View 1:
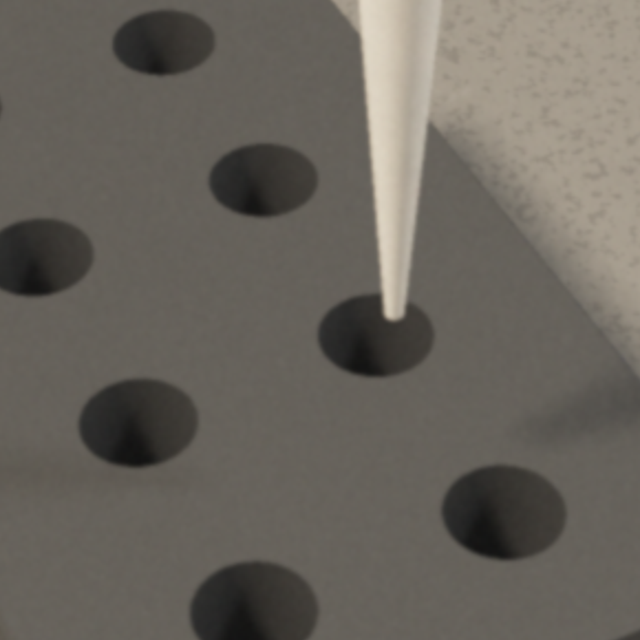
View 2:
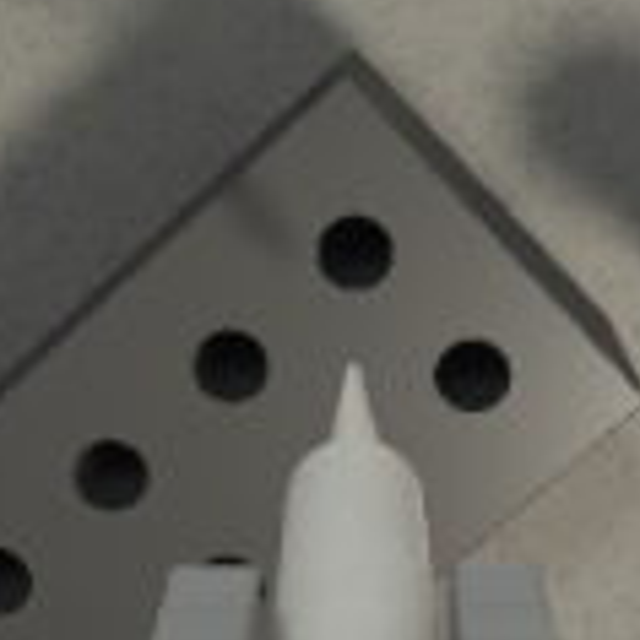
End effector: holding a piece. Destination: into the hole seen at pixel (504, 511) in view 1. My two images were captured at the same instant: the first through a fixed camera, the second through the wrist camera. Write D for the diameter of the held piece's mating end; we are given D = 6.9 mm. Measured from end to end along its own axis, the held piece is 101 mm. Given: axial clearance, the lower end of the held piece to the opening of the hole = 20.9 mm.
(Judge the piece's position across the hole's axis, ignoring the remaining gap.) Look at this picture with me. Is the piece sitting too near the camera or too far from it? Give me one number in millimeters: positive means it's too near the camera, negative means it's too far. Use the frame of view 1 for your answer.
-2 mm
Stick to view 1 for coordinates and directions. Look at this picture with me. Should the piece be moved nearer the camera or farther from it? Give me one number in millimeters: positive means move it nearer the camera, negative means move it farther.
+2 mm
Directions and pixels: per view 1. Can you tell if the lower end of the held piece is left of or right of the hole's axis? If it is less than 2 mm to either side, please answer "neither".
Left
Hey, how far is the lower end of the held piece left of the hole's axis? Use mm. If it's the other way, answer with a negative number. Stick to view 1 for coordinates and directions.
9
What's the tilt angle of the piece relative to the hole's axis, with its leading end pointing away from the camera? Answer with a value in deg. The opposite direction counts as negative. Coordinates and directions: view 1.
2
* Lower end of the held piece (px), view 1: (394, 312)
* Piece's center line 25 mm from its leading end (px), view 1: (399, 68)
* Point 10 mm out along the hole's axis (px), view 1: (509, 430)
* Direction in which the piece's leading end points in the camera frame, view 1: [0.01, 0.67, 0.74]
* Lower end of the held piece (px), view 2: (353, 369)
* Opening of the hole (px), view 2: (355, 253)
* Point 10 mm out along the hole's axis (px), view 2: (352, 270)
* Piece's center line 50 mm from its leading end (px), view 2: (354, 535)
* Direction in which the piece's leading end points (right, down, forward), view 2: [0.00, -0.19, 0.98]
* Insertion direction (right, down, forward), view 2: [0.03, -0.20, 0.98]
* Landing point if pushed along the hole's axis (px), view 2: (358, 323)
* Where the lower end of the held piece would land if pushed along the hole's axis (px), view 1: (391, 490)
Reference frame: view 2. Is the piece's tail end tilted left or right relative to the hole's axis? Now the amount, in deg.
Right, 2°
